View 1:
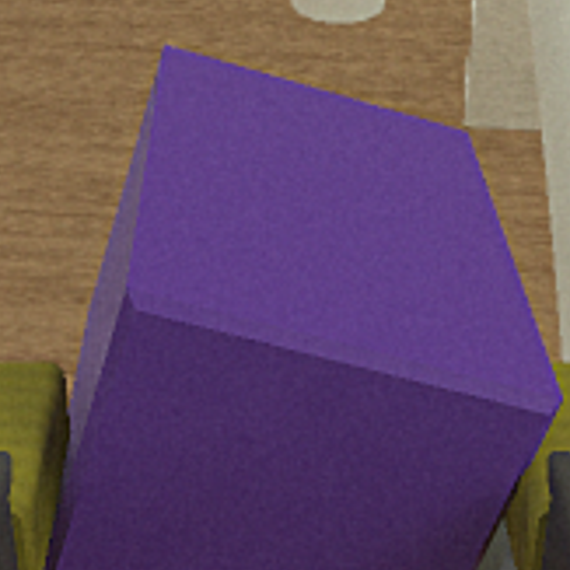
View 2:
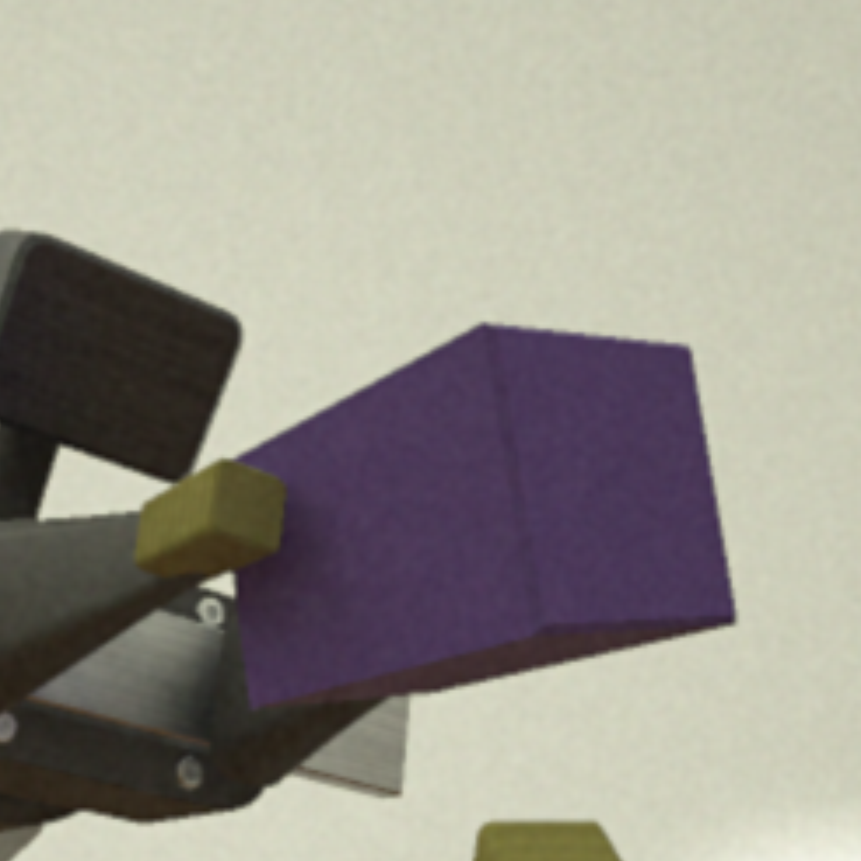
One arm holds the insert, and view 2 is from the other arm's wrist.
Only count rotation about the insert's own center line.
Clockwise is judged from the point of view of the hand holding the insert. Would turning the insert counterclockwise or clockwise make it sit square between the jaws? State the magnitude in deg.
17.5° counterclockwise

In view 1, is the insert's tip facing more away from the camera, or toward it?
Away
